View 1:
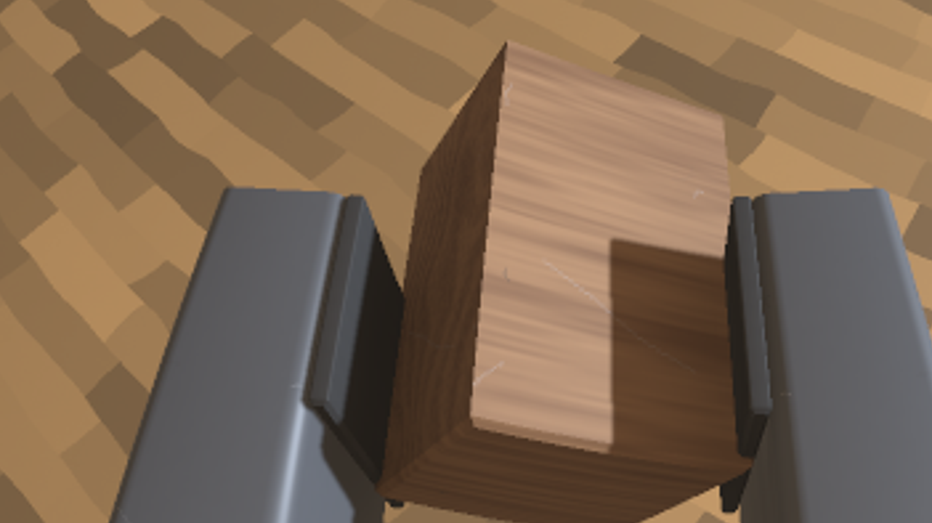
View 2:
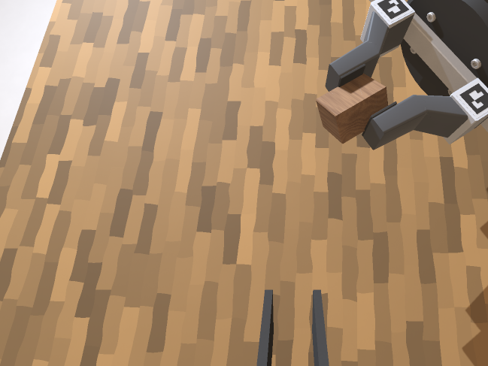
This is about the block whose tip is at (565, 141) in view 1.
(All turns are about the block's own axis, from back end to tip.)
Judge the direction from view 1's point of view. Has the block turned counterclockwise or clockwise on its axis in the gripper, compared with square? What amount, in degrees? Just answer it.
29° clockwise

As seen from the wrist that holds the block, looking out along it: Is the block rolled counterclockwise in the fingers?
no
